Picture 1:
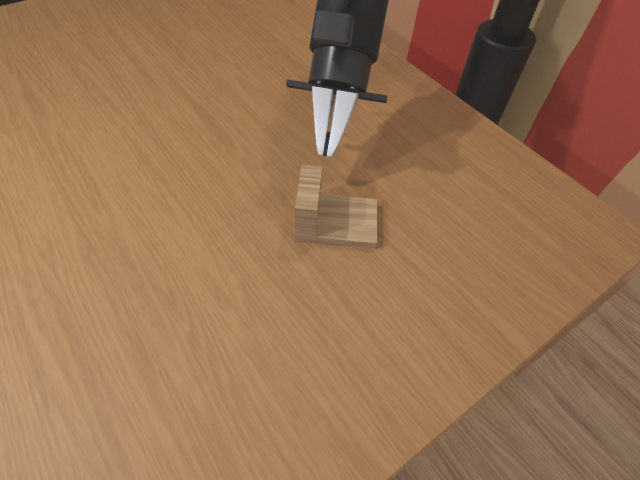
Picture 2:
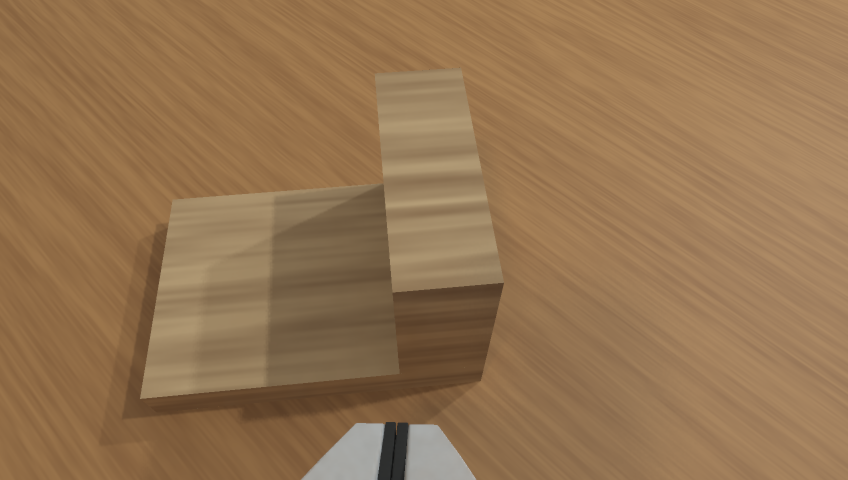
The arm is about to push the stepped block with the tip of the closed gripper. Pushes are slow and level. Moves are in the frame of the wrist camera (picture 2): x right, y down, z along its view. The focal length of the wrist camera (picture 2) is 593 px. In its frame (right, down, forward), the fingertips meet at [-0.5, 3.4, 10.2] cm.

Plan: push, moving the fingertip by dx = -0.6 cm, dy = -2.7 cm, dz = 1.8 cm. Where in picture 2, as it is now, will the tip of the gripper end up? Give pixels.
[373, 273]

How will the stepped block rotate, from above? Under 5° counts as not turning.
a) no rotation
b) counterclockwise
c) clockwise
a

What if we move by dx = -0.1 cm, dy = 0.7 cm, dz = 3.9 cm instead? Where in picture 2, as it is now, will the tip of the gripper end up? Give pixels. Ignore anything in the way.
[398, 410]

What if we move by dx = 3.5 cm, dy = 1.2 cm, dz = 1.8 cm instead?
[573, 467]

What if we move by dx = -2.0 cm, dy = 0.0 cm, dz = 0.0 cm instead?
[281, 436]
